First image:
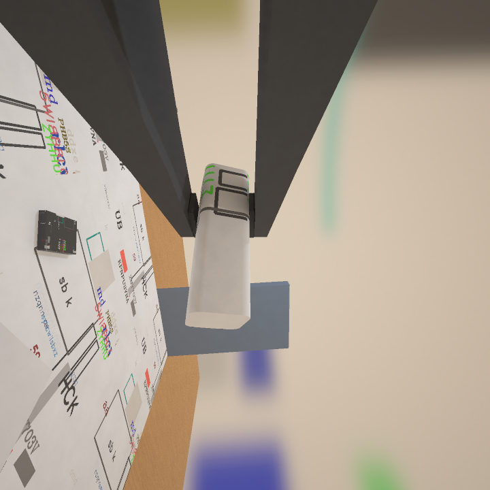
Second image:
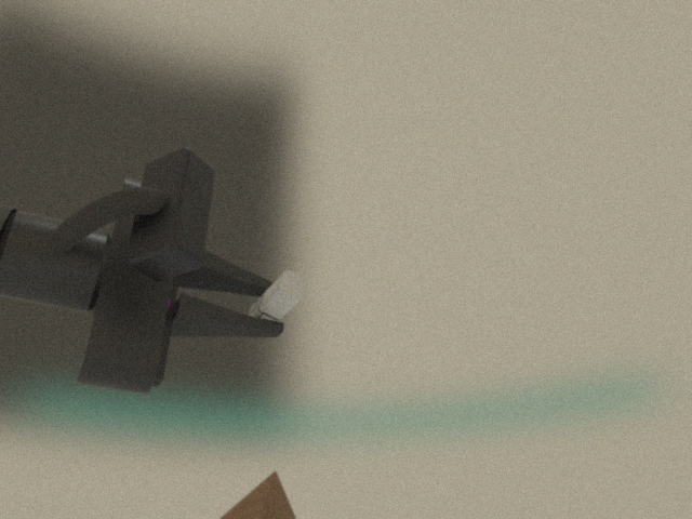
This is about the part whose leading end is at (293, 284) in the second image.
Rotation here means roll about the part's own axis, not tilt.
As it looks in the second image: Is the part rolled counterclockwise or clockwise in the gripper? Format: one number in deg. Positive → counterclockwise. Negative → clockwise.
-16
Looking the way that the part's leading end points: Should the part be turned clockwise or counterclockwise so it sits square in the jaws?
clockwise
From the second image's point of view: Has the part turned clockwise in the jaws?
yes
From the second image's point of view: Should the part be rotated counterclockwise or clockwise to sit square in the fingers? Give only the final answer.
counterclockwise
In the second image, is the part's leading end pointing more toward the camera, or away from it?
toward
